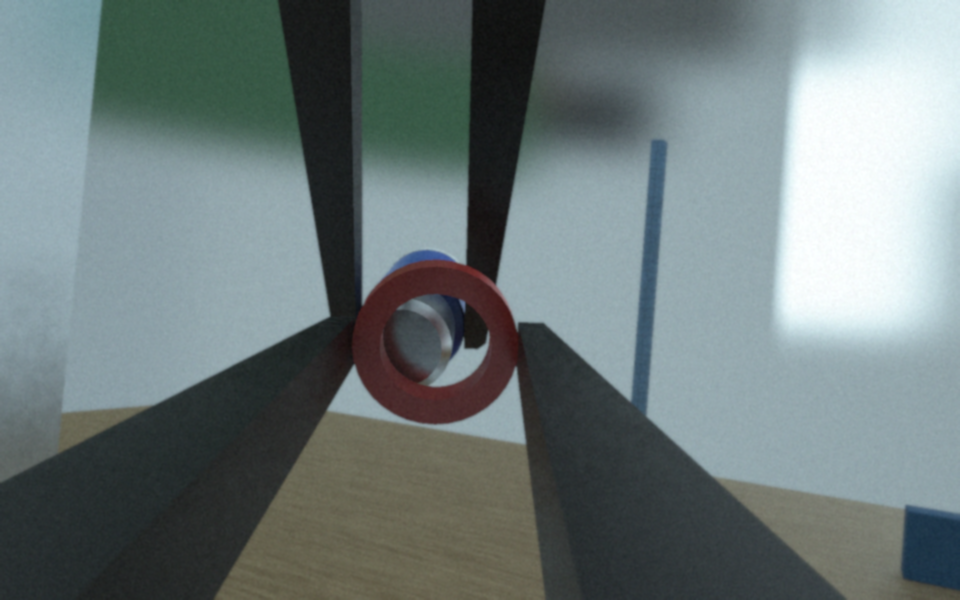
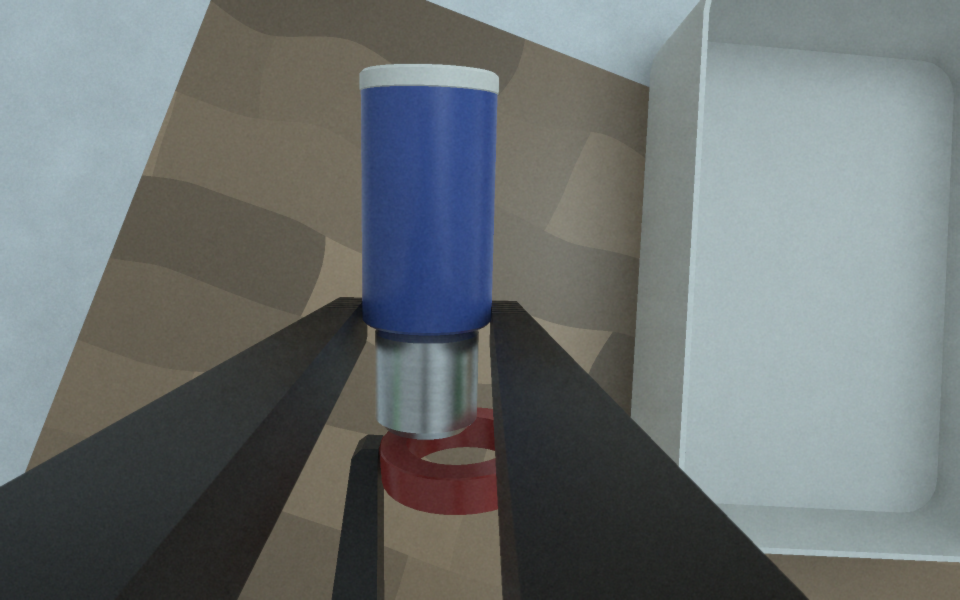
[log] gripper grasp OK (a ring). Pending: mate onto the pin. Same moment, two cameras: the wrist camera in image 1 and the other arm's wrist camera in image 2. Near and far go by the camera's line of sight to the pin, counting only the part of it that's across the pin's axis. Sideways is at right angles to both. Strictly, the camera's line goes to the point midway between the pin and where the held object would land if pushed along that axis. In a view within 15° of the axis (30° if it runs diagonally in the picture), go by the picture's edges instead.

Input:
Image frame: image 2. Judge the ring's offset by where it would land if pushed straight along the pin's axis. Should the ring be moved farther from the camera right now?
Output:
Yes
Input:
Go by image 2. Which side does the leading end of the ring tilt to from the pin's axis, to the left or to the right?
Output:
left
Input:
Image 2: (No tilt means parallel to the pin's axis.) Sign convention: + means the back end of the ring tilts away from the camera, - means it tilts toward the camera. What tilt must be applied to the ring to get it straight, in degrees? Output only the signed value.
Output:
-4
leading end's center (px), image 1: (436, 336)
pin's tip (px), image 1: (402, 348)
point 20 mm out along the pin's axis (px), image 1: (389, 376)
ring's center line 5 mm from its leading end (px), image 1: (436, 344)
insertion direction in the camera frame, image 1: [0.01, -0.19, 0.98]
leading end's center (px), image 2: (461, 438)
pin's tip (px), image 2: (426, 424)
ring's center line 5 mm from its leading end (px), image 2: (462, 461)
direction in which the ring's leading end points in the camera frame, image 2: [-0.04, -0.97, -0.25]
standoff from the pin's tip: 2 mm
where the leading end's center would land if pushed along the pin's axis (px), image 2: (461, 430)
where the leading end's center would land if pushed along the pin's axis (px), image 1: (436, 334)
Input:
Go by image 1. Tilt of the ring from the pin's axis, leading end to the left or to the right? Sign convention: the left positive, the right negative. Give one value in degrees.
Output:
4
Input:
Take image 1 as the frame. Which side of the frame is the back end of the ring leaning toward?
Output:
Right
